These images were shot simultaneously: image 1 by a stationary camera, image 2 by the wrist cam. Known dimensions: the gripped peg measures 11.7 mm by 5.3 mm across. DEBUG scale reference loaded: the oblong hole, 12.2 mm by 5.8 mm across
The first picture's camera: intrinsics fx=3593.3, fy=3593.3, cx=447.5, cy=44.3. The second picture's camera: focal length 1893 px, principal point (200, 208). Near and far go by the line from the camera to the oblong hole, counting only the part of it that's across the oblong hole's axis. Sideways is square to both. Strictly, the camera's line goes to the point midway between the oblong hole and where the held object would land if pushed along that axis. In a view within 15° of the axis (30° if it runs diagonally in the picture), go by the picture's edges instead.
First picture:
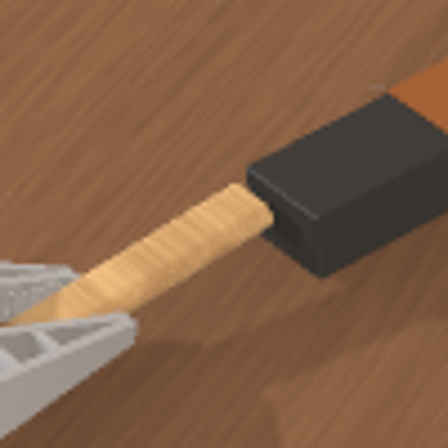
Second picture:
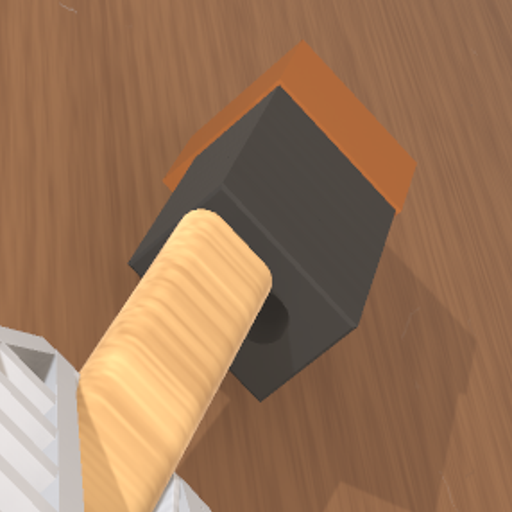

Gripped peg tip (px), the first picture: (253, 203)
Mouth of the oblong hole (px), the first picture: (282, 223)
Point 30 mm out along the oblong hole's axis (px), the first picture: (147, 294)
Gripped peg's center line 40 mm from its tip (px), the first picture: (73, 314)
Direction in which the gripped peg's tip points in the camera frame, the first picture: [0.75, -0.46, 0.47]
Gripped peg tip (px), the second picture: (225, 254)
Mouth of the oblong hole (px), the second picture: (240, 296)
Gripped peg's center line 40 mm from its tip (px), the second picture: (100, 464)
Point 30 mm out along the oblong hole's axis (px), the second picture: (176, 432)
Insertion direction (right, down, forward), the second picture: [0.21, -0.36, 0.91]
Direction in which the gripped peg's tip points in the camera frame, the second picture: [0.27, -0.41, 0.87]
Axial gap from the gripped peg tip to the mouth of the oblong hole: 3 mm
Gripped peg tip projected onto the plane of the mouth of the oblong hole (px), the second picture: (230, 245)
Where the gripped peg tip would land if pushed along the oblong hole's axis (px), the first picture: (264, 197)
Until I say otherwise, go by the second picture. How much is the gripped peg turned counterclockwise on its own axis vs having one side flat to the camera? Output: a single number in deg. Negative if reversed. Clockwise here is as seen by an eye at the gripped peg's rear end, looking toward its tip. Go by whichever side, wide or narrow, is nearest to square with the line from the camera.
-18
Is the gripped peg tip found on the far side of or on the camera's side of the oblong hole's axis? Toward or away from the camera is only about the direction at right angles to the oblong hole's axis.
Camera's side
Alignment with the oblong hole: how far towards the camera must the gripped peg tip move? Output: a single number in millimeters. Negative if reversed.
-5
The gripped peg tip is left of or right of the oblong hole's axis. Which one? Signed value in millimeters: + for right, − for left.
-3
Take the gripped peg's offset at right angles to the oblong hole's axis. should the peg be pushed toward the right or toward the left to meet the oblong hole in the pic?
toward the right
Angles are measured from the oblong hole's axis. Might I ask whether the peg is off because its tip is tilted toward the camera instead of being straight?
Yes
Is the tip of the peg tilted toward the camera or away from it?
toward
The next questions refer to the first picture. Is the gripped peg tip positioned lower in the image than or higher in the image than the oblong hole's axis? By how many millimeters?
Higher, 6 mm
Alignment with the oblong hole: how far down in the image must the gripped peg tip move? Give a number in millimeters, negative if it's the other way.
6
